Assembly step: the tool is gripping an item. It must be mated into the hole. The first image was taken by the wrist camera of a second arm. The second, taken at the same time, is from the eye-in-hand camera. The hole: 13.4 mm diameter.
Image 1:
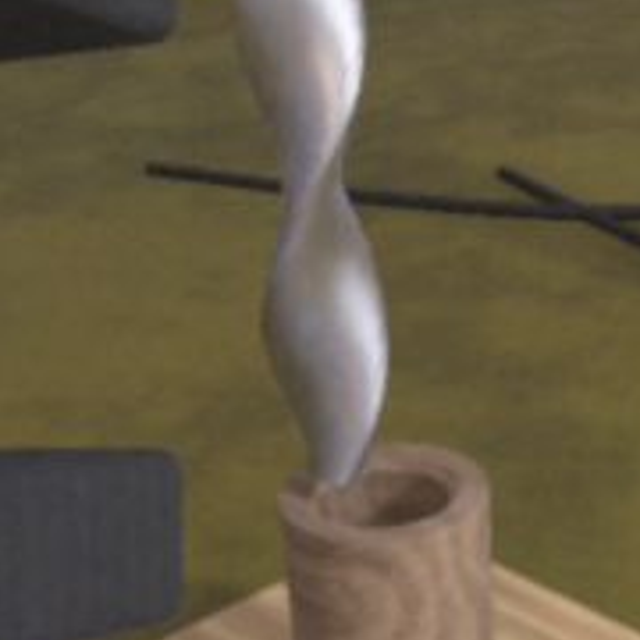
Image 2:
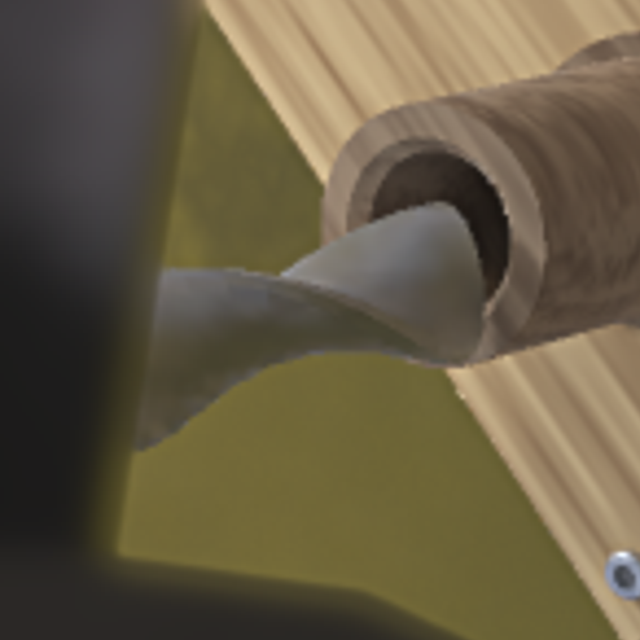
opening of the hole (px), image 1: (382, 489)
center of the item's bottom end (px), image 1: (335, 458)
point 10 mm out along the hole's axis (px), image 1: (376, 399)
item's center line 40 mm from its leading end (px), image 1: (301, 73)
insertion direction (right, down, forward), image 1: [0.06, 0.92, 0.39]
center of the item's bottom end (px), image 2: (452, 281)
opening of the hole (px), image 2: (426, 237)
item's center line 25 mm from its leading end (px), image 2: (206, 343)
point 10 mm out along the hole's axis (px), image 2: (334, 260)
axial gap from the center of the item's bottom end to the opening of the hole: 2.6 mm
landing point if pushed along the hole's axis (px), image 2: (476, 274)
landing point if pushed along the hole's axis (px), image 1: (337, 481)
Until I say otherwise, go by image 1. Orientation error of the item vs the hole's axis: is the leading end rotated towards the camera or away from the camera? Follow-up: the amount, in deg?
0°
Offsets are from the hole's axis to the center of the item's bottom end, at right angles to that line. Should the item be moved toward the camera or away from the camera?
toward the camera
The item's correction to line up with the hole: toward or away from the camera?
Toward
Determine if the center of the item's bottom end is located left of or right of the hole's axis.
left
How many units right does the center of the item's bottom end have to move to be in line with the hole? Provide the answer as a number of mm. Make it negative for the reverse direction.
4.6
